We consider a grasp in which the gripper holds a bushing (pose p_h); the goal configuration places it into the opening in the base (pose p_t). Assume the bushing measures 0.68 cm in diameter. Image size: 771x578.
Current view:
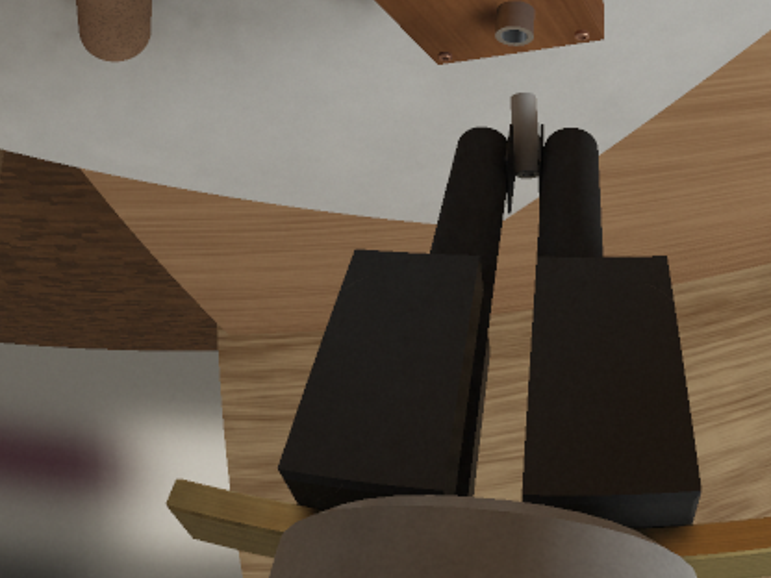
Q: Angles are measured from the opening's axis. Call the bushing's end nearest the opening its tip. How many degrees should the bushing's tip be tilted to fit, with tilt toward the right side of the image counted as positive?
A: 6°
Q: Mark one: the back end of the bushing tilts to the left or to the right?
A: right
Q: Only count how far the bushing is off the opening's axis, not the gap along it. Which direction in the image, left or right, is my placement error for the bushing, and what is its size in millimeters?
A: Right, 3.1 mm
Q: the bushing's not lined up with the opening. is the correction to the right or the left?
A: to the left
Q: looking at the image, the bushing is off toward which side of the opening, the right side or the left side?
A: the right side
